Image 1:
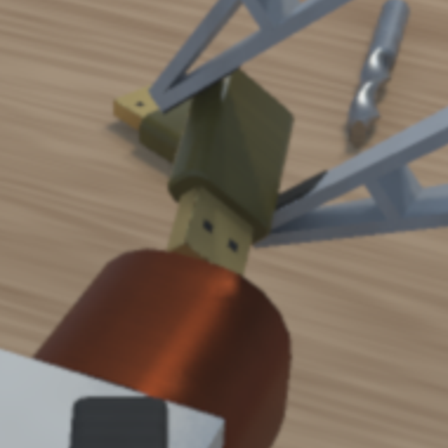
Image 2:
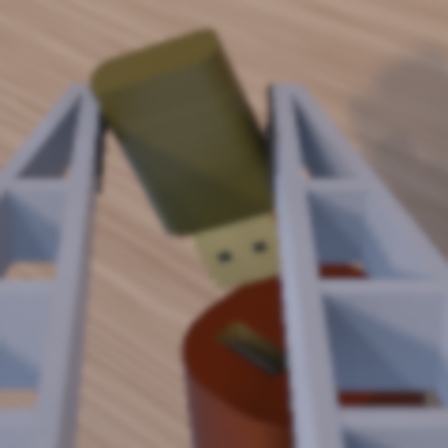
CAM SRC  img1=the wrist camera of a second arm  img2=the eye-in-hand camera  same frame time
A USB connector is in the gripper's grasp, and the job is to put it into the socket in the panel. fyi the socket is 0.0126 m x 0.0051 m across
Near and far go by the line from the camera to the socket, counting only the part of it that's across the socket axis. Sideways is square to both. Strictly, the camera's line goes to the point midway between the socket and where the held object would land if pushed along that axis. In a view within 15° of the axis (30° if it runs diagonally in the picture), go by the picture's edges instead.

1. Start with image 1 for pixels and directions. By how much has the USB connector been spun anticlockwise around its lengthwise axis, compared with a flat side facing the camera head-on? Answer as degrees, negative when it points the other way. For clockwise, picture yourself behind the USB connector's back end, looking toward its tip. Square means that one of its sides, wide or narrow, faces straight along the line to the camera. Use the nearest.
+34

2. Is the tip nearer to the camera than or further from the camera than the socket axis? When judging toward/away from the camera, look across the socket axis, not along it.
Further

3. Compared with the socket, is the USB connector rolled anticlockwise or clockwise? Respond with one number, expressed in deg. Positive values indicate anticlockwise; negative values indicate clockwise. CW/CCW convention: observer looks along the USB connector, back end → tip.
+43

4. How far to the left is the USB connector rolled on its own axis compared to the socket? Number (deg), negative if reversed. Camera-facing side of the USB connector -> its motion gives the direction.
-43

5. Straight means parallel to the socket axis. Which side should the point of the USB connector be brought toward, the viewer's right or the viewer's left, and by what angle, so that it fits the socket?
The viewer's left, 16°

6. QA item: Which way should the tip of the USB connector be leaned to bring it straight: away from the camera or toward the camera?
The tip should be leaned 8° toward the camera.

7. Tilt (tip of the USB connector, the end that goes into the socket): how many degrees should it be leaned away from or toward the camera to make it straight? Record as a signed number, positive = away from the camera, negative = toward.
-8°
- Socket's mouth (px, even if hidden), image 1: (167, 312)
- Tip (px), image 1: (203, 269)
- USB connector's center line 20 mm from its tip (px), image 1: (227, 175)
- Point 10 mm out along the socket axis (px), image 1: (194, 275)
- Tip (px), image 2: (257, 270)
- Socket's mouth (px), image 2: (255, 349)
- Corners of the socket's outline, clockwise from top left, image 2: (212, 338), (237, 321), (298, 359), (274, 378)
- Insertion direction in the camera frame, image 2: [0.08, 0.85, 0.51]
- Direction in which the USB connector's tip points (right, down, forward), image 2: [0.38, 0.78, 0.49]
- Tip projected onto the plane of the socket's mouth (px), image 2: (262, 343)
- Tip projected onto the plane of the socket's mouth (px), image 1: (167, 321)

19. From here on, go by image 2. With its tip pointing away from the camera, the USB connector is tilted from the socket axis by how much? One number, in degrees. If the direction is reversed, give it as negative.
+1

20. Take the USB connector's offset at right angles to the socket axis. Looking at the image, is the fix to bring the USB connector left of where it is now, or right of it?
The fix is to bring it left.

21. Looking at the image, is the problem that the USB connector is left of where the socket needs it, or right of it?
It's right of it.
